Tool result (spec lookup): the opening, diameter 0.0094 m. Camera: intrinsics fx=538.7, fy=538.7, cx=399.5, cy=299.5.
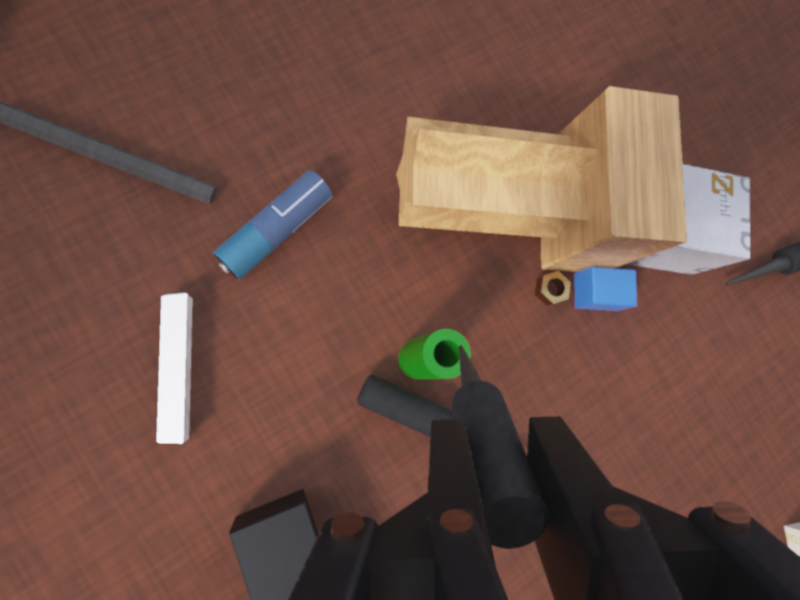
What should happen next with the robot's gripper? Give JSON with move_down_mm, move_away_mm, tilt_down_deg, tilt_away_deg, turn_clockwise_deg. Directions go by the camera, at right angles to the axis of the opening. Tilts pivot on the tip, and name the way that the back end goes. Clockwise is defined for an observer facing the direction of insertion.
{"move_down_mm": 1.2, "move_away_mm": 0.1, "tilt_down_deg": -24, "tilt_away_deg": 16, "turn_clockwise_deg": 0}
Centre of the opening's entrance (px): [446, 353]
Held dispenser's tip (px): [460, 347]
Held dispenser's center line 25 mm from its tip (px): [471, 384]
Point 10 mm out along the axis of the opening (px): [455, 352]
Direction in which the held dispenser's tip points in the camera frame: [-0.01, -0.31, 0.95]
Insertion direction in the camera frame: [-0.20, 0.15, 0.97]
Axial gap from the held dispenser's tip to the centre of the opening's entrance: 16.4 mm
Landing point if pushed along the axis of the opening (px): [445, 350]
